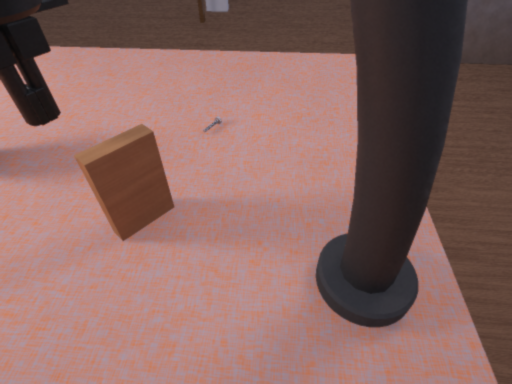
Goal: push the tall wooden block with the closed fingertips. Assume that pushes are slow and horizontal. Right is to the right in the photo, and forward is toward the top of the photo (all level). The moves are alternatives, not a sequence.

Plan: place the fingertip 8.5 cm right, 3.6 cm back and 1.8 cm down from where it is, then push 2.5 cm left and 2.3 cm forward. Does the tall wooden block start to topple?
Yes

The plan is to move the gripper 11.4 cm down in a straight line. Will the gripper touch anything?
No.
